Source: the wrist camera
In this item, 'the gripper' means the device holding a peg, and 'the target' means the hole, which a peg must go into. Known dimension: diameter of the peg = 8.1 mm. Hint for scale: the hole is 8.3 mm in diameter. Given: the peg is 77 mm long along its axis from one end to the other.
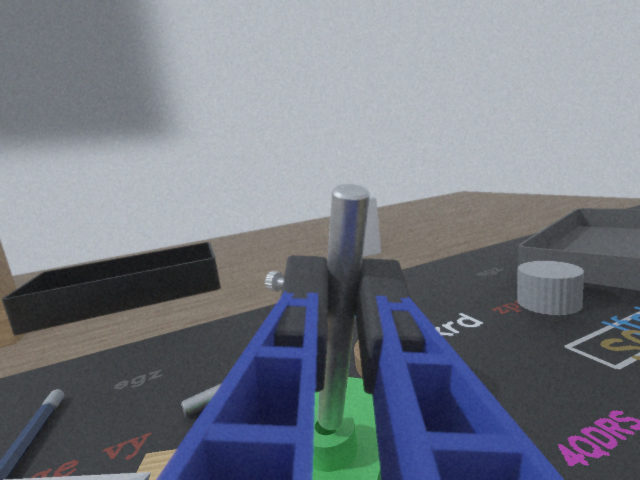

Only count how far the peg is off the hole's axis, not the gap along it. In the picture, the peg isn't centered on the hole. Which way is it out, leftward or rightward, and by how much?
Rightward, 1.2 mm

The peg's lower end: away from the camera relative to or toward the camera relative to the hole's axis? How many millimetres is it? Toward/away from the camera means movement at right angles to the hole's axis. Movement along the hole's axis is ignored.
Toward, 1.4 mm

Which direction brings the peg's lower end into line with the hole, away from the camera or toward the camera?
Away

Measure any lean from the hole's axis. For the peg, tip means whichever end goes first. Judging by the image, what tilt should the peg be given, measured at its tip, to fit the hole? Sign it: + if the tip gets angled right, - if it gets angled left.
8°

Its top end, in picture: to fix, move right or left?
left

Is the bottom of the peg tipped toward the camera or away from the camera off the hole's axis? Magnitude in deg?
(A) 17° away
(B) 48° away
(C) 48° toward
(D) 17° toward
A
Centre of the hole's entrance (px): [327, 425]
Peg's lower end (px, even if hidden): [330, 418]
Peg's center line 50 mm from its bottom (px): [341, 293]
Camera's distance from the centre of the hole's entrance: 12.9 cm
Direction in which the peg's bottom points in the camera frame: [-0.04, 0.87, 0.49]
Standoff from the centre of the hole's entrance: 3.4 mm
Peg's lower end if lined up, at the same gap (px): [326, 416]
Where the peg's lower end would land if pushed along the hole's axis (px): [331, 428]
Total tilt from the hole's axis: 19°
